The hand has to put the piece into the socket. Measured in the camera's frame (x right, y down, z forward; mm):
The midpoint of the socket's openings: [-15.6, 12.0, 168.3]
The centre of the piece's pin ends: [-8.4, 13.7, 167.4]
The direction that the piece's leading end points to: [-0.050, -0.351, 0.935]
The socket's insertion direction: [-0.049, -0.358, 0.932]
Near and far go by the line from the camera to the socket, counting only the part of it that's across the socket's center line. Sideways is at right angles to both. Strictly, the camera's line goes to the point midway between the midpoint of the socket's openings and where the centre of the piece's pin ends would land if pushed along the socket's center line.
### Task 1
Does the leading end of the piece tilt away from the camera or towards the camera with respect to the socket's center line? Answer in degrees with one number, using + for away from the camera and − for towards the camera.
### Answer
0

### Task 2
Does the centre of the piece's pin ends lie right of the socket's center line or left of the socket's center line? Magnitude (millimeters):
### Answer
right, 7.2 mm

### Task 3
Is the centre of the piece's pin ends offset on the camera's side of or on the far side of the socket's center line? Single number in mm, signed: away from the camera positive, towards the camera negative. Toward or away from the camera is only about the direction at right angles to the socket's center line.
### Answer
0.7
